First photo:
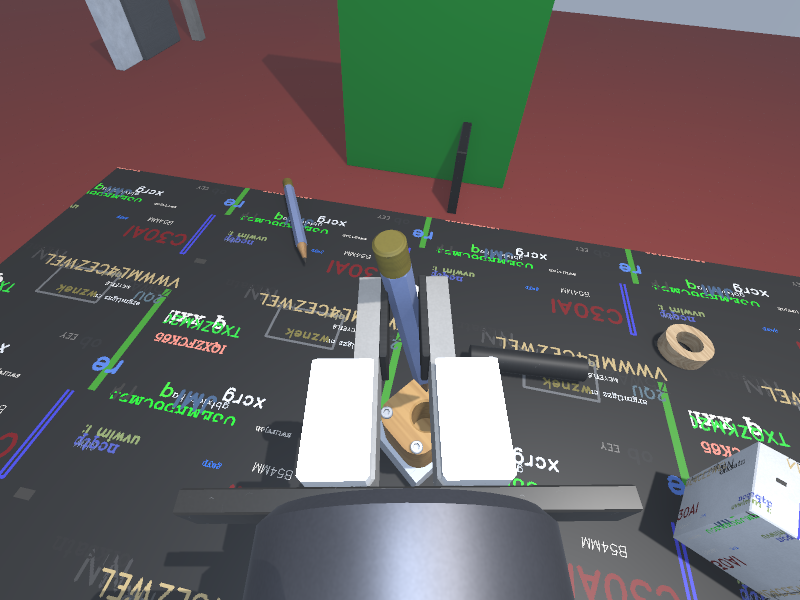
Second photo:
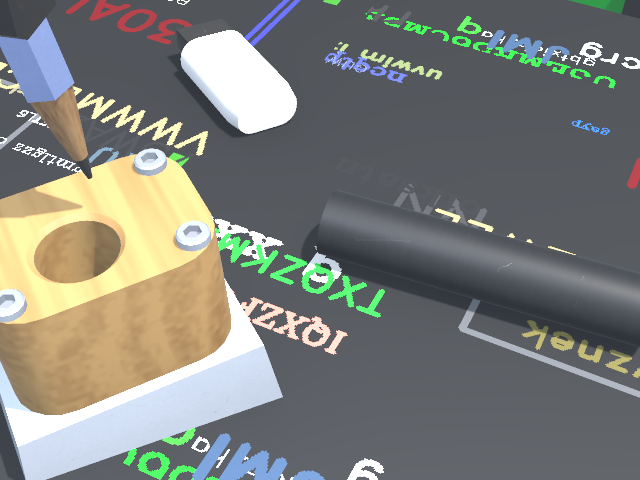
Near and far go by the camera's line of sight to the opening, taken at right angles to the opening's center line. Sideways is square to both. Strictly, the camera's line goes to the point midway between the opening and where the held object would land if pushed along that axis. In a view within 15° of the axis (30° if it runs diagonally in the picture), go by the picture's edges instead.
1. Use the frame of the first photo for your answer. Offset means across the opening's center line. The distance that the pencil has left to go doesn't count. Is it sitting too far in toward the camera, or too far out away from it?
Too far out away from it
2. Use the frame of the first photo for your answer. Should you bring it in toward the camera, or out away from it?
In toward the camera
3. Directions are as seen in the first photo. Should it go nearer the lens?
Yes
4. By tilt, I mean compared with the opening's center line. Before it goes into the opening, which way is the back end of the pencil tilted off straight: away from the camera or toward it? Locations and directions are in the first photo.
The back end is tilted 4° toward the camera.
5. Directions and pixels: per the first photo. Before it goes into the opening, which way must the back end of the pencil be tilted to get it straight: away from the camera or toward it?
The back end must be tilted 4° away from the camera.
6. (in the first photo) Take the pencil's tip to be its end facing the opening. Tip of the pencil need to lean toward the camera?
Yes
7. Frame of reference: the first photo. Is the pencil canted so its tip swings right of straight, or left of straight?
Right
